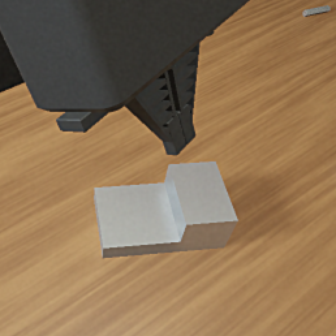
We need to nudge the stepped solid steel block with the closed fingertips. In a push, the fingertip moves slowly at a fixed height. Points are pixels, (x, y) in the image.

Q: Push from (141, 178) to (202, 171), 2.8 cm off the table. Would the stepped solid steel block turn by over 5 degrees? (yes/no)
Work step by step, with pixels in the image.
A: In the image, it goes mostly right.
The center of mass is at (172, 211). Projected to the push's height, it's at (175, 200).
The push's line passes above the center of mass.
Pushing right, above the center of mass, turns it clockwise.
Answer: yes
